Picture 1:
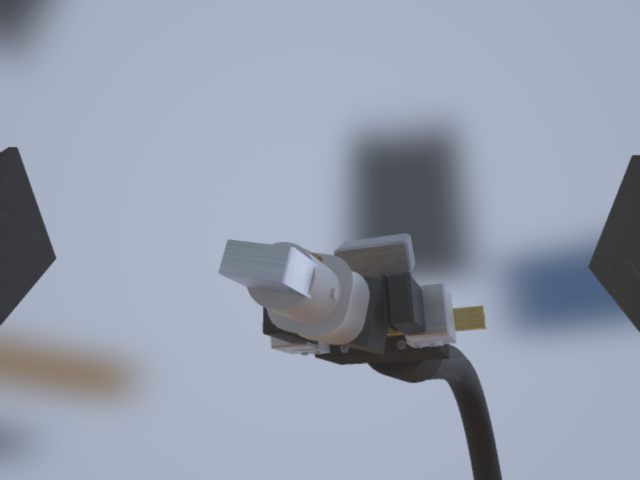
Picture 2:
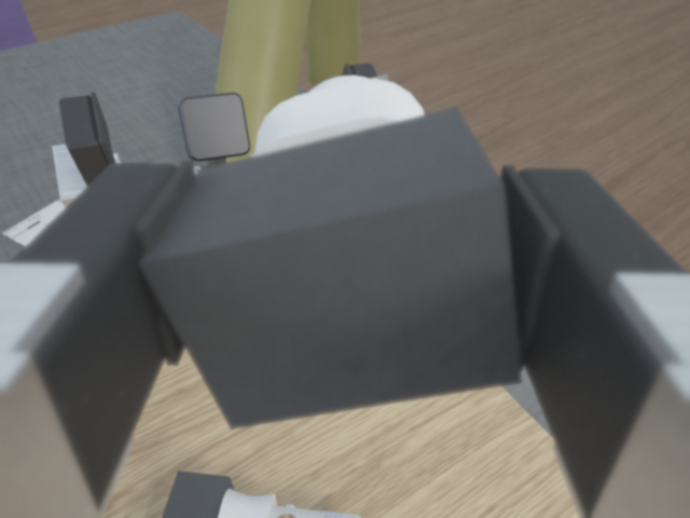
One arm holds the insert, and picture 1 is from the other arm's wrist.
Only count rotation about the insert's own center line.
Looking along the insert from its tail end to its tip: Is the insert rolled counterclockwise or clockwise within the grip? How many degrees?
15° counterclockwise
